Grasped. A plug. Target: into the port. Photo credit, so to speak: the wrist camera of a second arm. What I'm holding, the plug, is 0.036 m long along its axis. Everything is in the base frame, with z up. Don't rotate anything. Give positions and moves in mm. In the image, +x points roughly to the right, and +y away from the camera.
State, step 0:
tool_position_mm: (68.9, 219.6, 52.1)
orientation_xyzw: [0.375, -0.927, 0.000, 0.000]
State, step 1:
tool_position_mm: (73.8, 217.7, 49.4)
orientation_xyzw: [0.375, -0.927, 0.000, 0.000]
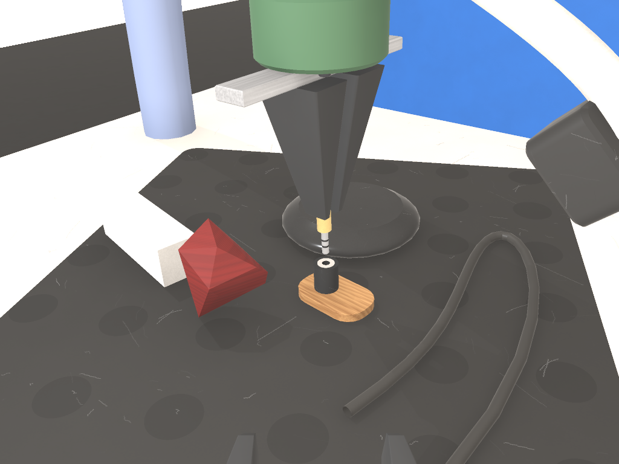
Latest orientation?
[0.375, -0.927, 0.000, 0.000]

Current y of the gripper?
217.7

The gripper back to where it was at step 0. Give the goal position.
(68.9, 219.6, 52.1)

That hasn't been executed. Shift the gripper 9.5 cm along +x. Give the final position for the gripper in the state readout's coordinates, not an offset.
(168.8, 217.7, 49.4)

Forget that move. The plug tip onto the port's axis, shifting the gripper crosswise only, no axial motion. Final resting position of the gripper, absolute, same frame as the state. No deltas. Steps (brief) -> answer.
Now at (73.8, 217.7, 49.4)
Move by (0.1, 0.1, 0.0)
x: 73.8 + 0.1 = 73.9
y: 217.7 + 0.1 = 217.8
z: 49.4 + 0.0 = 49.4
Answer: (73.9, 217.8, 49.4)
